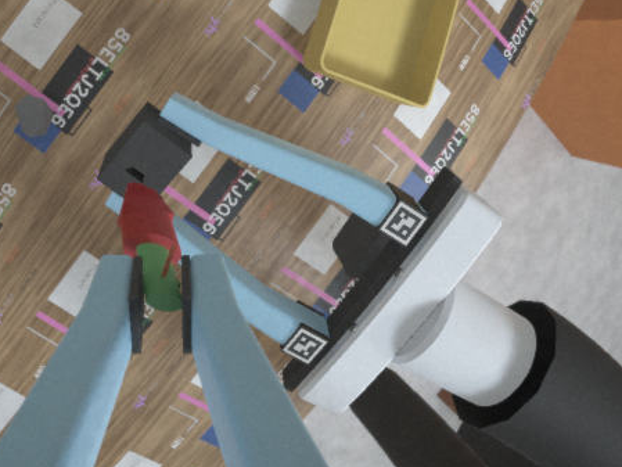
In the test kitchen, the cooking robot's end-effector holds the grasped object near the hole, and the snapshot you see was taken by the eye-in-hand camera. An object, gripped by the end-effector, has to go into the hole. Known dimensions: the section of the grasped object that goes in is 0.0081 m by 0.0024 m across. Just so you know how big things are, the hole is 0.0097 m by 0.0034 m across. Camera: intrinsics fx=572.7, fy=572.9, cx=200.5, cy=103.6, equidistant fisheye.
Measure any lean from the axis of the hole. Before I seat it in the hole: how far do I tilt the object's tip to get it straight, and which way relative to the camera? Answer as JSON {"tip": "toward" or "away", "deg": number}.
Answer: {"tip": "toward", "deg": 3}

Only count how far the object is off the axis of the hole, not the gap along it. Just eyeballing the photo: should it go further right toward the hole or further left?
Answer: It should go further left.

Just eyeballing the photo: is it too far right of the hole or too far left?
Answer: It's too far right.

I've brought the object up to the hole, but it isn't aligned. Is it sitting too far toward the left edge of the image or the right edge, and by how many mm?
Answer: The right edge, 1.7 mm

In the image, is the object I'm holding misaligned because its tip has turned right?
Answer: No

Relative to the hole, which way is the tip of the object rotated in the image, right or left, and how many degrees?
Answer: Left, 8 degrees

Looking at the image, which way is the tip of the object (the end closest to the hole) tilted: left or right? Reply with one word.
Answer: left

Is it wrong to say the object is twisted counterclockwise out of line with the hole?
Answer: No

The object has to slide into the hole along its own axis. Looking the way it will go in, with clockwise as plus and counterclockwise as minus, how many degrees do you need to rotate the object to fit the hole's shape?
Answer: +20°
